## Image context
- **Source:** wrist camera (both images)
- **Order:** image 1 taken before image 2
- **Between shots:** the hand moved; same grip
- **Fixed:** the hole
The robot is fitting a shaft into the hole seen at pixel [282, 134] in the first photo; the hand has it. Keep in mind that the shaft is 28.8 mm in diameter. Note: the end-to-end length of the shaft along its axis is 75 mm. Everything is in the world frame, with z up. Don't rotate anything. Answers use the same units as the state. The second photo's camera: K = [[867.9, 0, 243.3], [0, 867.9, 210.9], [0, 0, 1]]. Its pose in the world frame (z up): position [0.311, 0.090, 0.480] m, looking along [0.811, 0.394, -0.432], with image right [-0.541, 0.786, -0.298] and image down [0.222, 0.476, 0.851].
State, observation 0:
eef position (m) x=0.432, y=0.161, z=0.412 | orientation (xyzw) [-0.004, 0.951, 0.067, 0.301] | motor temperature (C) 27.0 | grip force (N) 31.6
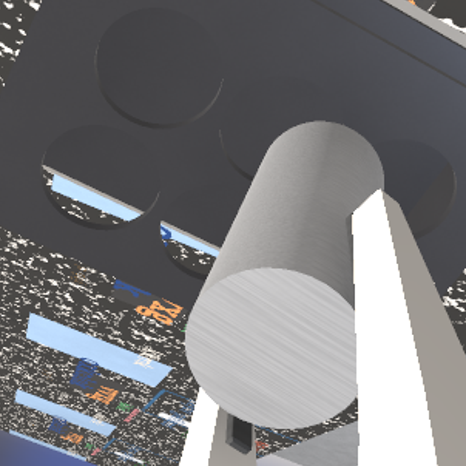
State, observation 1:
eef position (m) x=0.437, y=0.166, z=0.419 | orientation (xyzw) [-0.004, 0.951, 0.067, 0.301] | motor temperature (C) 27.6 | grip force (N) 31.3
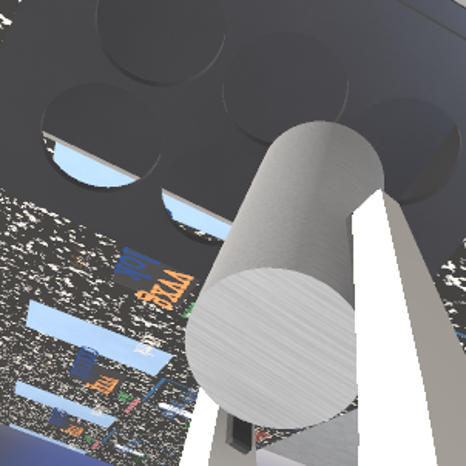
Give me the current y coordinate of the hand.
0.166
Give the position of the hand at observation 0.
x=0.432, y=0.161, z=0.412
